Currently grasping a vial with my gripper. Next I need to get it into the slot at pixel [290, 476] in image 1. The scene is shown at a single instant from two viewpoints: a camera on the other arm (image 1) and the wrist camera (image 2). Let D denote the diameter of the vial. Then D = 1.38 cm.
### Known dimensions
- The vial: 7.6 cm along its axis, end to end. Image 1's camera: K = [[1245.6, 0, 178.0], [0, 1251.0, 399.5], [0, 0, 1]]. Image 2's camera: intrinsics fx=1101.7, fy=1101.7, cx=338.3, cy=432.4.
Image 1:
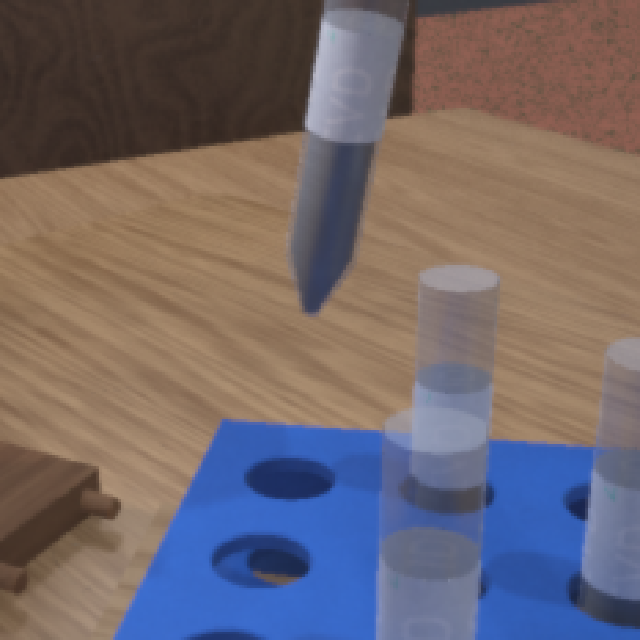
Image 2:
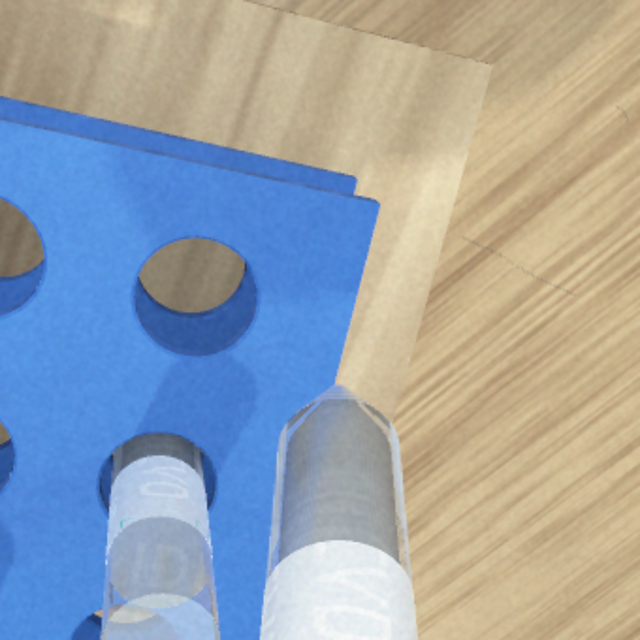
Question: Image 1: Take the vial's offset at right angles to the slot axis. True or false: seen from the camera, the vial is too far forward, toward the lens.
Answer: False
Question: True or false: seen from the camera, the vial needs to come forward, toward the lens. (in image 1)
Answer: True
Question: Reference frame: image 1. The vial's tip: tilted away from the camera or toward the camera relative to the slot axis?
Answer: away
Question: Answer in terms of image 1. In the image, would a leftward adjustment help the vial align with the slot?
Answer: Yes
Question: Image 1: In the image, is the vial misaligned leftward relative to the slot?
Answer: No
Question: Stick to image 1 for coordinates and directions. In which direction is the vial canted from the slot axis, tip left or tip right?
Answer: left
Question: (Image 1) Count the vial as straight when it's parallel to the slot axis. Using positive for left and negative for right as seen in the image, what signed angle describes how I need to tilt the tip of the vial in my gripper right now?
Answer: -9°
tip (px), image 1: [310, 312]
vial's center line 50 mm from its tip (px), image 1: [355, 63]
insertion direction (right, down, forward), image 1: [0.04, 0.91, 0.42]
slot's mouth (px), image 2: [196, 299]
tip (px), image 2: [338, 397]
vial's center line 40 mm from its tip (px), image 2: [338, 613]
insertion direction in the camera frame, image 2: [-0.16, -0.39, 0.91]
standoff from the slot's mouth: 27.6 mm
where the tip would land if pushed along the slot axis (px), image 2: [309, 328]
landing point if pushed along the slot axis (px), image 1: [309, 438]
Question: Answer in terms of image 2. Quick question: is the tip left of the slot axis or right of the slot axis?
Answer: right
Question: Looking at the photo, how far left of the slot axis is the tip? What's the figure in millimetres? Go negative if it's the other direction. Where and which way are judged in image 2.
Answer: -14.3
